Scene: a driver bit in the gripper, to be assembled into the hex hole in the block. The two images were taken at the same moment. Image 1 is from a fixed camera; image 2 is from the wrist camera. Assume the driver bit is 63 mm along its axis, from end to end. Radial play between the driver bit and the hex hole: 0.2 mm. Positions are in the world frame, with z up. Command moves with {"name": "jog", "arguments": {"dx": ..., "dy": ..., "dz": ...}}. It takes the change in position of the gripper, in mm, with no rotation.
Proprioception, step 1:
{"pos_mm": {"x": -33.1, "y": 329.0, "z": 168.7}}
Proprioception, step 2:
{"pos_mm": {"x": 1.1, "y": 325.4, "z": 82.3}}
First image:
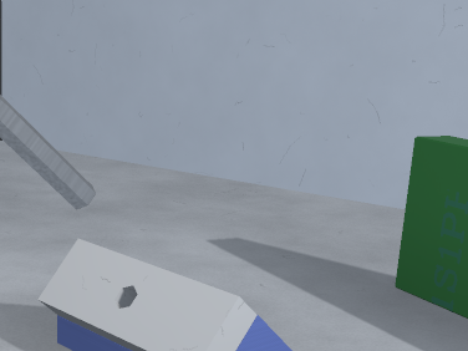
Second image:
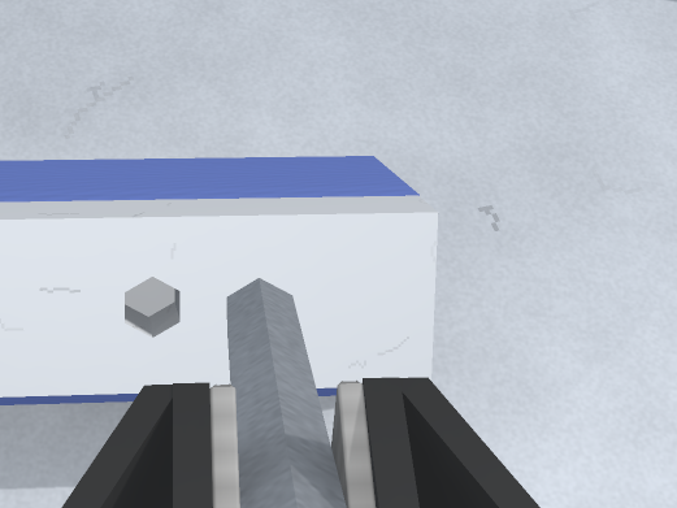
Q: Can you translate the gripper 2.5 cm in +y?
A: {"name": "jog", "arguments": {"dx": 0.0, "dy": 25.0, "dz": 0.0}}

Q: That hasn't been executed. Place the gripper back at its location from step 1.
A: {"name": "jog", "arguments": {"dx": -34.2, "dy": 3.6, "dz": 86.4}}
